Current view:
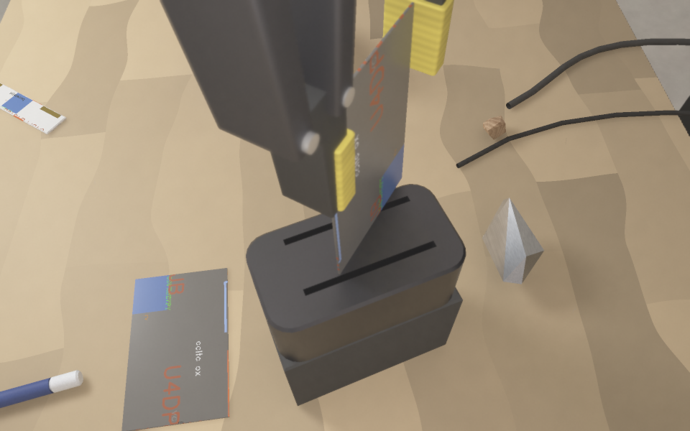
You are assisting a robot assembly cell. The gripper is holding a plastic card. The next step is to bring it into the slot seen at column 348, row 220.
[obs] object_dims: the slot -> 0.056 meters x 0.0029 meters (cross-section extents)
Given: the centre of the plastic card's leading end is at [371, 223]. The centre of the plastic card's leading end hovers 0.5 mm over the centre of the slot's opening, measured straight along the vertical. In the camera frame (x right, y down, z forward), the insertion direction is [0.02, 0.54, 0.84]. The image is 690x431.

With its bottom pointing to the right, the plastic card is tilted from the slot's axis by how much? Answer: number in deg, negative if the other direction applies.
1

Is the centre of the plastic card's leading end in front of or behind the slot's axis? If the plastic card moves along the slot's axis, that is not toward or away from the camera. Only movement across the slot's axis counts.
in front

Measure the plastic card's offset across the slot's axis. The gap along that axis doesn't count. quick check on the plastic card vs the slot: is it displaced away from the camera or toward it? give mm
toward the camera, 1.9 mm

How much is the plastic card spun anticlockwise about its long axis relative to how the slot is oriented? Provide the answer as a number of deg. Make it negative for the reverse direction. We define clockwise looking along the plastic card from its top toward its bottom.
38

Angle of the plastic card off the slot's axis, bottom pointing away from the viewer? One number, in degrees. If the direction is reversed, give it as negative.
-1
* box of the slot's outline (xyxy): [282, 195, 410, 245]
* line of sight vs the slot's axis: 33°
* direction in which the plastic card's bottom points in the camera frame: [0.04, 0.56, 0.82]
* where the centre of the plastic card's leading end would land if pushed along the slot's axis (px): [371, 223]
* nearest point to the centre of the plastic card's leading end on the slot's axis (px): [347, 219]
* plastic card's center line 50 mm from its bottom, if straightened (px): [374, 143]
